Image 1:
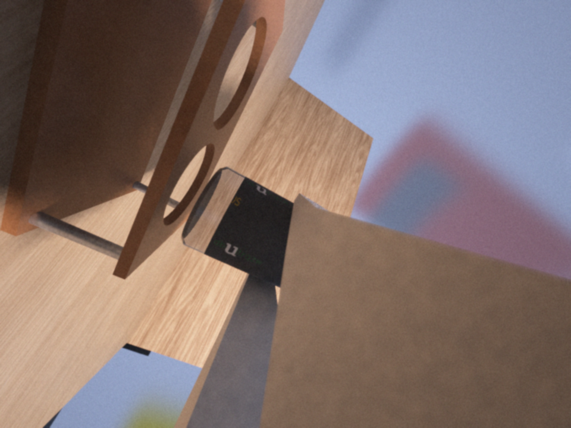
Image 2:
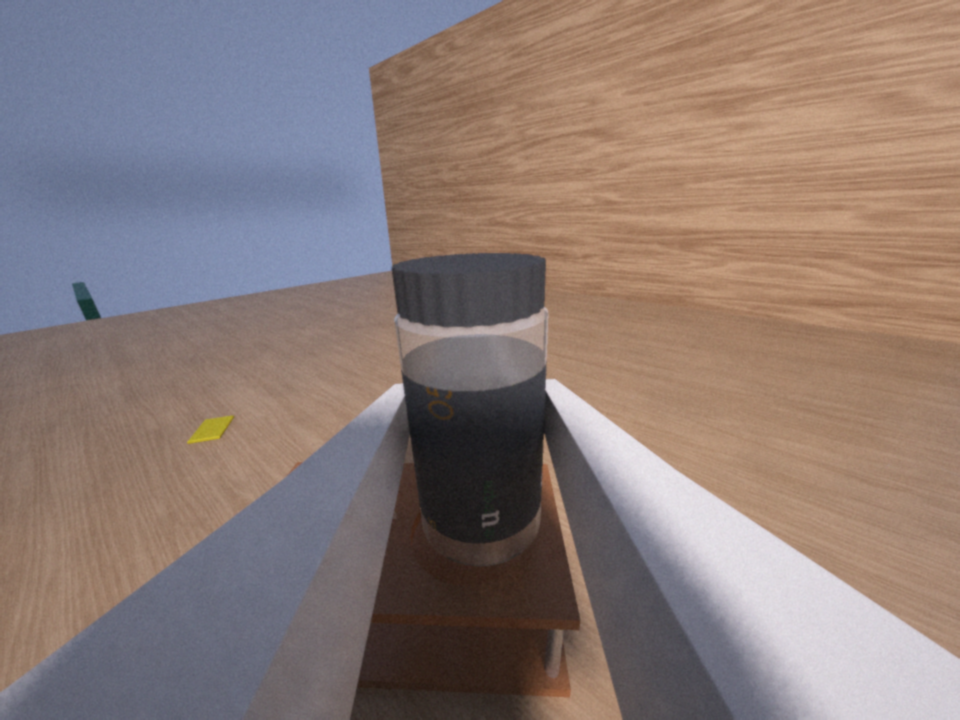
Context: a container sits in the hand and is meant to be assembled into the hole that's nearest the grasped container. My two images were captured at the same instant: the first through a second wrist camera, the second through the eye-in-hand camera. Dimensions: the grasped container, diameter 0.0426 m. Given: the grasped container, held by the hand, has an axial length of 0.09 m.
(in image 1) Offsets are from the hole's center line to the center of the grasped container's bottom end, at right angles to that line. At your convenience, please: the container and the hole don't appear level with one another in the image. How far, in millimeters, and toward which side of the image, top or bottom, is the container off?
Toward the bottom, 5 mm
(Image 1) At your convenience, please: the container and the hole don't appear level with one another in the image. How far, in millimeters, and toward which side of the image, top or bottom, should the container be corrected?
Toward the top, 5 mm
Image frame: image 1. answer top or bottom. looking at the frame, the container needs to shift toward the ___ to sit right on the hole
top
